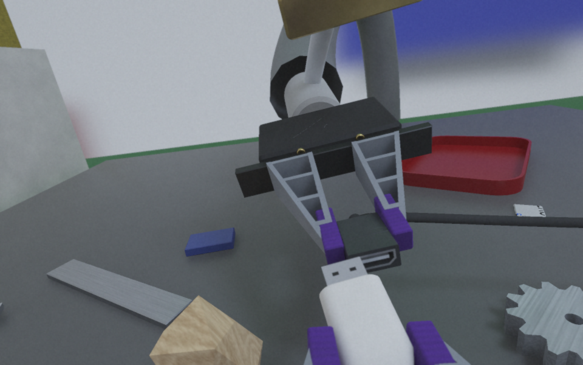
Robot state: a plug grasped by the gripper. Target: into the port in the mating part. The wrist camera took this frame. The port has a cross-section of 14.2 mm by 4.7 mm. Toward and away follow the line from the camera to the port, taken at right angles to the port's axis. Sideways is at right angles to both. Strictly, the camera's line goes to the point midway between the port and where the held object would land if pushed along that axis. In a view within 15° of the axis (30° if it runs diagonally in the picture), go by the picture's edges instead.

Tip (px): (340, 264)
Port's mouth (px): (374, 260)
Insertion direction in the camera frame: [-0.03, -0.35, 0.94]
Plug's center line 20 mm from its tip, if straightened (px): (352, 304)
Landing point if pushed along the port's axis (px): (339, 260)

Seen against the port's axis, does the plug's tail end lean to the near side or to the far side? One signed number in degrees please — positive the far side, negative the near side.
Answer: 21

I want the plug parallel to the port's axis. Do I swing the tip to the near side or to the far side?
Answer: Far side

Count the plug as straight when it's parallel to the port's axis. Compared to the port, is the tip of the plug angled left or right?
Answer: Left.

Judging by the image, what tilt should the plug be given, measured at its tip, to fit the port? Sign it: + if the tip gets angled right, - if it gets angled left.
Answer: 2°

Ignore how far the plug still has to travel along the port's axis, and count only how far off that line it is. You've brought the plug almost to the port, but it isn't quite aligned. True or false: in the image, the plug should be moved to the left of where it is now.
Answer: False

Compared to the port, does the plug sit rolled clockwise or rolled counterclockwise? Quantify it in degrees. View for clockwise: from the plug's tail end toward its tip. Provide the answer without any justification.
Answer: 2° clockwise

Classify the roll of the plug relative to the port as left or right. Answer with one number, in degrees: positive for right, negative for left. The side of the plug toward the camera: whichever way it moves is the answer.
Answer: 2

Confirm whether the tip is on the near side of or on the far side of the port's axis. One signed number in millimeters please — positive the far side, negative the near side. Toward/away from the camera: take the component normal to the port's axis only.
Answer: -5.3

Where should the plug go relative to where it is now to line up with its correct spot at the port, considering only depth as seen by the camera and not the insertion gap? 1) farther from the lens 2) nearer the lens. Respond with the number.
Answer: 1
